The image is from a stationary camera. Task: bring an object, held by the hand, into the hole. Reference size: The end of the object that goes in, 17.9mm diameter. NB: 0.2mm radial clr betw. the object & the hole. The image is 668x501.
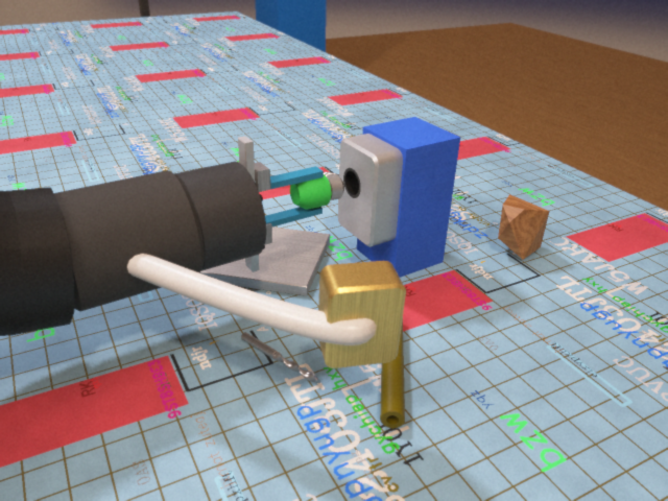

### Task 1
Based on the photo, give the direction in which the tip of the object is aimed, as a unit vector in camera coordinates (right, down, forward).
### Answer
[0.87, -0.20, 0.46]

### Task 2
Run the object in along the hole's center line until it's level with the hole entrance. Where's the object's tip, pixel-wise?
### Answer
(351, 183)

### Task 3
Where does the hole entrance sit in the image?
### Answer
(351, 183)

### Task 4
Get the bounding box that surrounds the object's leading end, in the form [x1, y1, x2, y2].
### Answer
[335, 177, 344, 194]

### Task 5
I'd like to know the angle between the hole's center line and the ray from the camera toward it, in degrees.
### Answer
59°

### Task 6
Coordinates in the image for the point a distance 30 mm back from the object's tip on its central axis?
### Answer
(302, 192)

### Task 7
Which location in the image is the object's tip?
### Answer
(339, 186)

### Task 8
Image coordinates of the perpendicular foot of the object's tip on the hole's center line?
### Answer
(339, 186)

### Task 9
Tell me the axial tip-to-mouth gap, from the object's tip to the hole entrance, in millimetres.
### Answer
10.4 mm

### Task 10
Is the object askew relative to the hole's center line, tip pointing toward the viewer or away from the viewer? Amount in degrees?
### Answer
toward, 1°

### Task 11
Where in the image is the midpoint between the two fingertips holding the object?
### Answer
(319, 190)
